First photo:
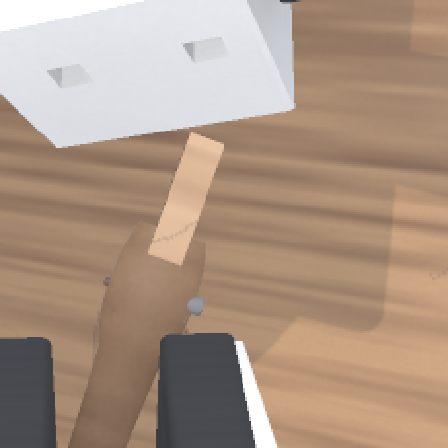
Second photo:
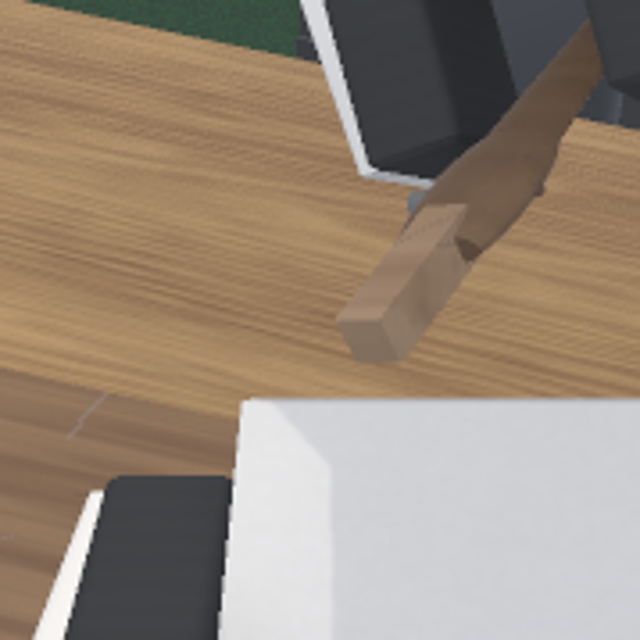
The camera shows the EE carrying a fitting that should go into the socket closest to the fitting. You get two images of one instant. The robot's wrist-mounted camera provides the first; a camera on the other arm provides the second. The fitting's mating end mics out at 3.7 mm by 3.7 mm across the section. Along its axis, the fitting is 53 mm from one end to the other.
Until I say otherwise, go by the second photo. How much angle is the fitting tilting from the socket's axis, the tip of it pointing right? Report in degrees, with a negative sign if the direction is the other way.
-26
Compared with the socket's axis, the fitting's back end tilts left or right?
right
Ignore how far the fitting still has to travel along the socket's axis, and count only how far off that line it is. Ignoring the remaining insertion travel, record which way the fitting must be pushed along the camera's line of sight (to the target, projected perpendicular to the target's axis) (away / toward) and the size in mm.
Away, 1.0 mm
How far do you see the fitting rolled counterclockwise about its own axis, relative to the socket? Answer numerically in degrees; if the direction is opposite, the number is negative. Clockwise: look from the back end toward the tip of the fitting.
-25
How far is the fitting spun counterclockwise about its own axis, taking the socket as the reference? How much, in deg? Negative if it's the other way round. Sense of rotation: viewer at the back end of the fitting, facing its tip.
-25
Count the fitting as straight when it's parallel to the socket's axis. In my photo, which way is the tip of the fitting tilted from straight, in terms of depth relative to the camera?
Toward the camera
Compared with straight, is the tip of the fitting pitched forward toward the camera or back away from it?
The tip is pitched forward toward the camera.
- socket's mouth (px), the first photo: (206, 50)
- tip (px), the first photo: (206, 140)
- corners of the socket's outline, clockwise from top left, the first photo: (182, 43), (220, 36), (230, 56), (193, 63)
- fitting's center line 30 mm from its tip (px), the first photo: (110, 407)
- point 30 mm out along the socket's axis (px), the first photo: (208, 317)
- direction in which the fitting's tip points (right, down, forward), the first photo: [0.33, -0.94, -0.10]
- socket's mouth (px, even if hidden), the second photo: (364, 496)
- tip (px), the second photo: (368, 341)
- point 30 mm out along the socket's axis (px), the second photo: (383, 136)
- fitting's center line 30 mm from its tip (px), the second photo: (550, 101)
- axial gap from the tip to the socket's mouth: 11.1 mm
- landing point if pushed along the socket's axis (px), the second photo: (360, 488)
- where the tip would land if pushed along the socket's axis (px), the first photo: (205, 45)
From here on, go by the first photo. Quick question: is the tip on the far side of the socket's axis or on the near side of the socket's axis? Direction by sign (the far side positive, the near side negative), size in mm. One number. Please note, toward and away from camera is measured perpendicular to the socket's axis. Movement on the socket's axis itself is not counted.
-1.1
